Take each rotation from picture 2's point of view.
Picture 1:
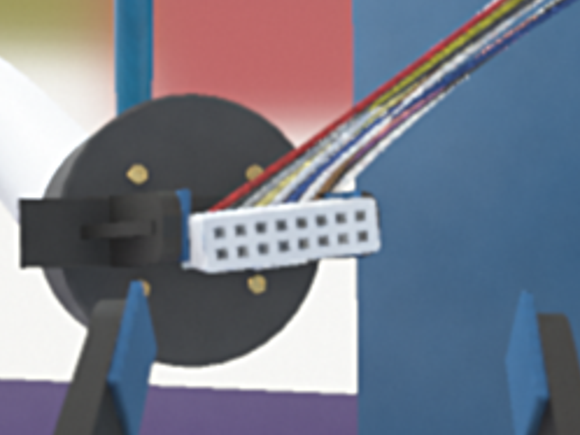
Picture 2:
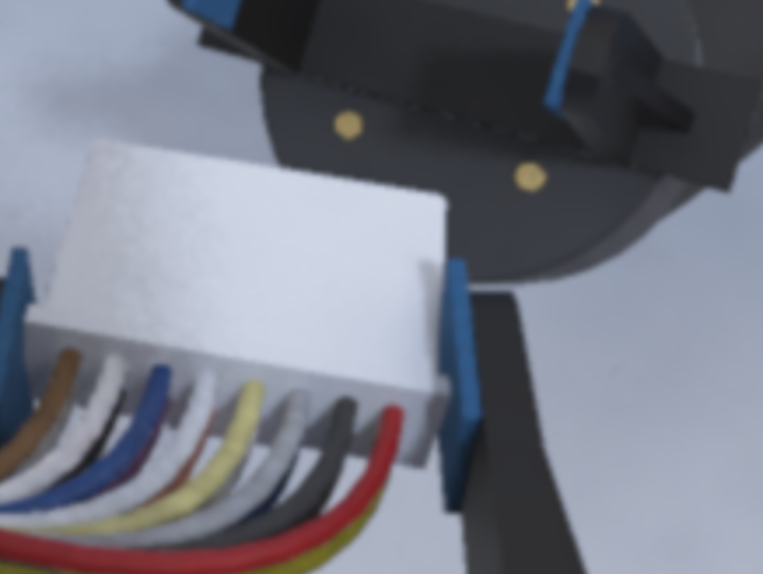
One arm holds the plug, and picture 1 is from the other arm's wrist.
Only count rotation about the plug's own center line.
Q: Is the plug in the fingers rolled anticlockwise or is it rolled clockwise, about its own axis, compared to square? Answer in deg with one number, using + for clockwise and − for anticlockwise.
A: 5.7
